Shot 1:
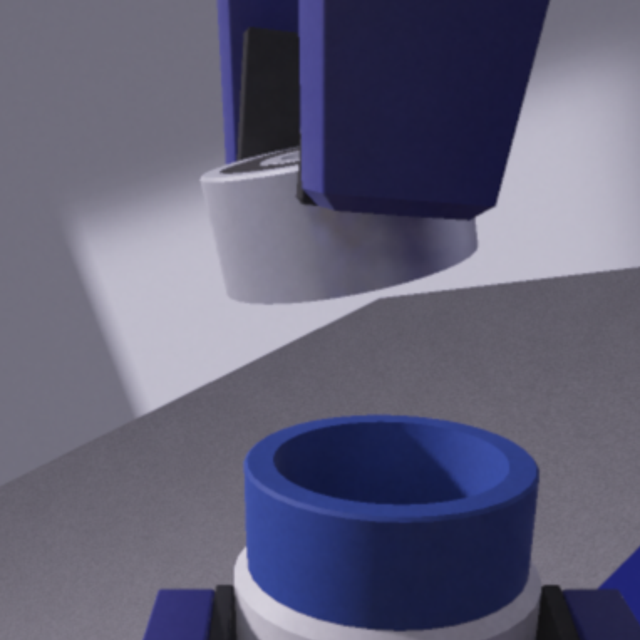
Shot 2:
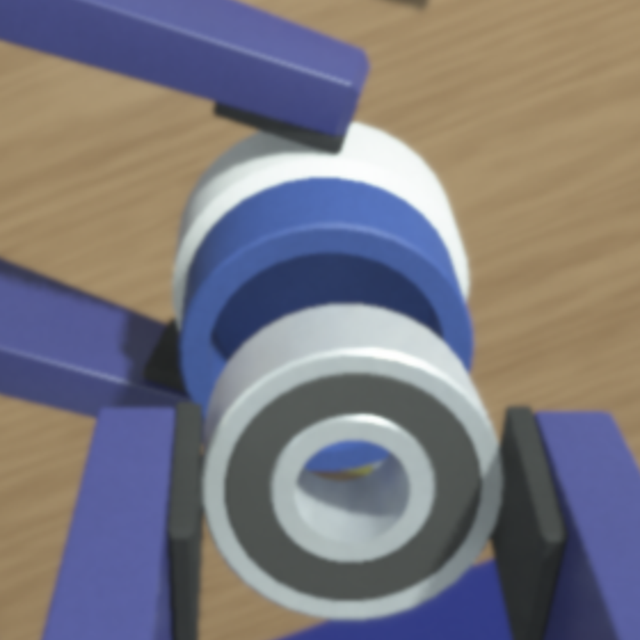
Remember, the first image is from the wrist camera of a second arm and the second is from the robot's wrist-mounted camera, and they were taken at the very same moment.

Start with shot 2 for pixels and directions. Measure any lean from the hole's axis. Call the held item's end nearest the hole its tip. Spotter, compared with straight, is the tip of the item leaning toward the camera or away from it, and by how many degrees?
Away from the camera, 11.1°
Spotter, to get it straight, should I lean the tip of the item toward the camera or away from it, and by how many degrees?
Toward the camera, 11.1°
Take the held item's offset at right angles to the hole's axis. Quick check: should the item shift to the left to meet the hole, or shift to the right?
It should shift to the left.
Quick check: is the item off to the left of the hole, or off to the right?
It's off to the right.
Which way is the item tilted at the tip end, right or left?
Left
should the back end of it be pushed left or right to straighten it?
left
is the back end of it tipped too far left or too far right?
right
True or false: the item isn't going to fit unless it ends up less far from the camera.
False
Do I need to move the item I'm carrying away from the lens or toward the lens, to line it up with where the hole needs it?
I need to move it away from the lens.
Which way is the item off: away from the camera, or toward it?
toward
